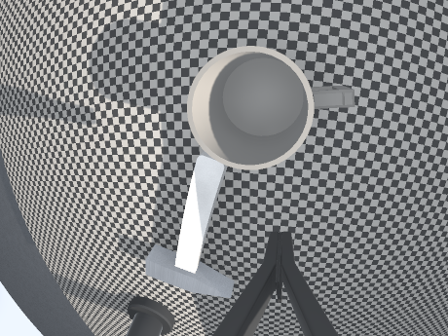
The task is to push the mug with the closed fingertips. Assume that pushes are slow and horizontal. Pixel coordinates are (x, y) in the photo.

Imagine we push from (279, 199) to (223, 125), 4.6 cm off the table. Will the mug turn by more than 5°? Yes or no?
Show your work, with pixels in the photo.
In the photo, it goes mostly up.
The center of mass is at (265, 100).
The push's line passes left of the center of mass.
Pushing up, left of the center of mass, turns it clockwise.
Answer: Yes
